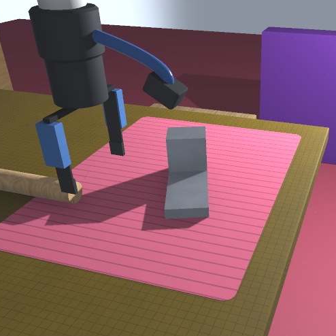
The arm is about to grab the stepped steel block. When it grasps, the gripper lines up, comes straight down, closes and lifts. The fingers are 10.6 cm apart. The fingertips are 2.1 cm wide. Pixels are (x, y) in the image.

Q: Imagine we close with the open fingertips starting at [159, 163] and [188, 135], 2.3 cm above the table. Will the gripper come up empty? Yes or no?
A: Yes
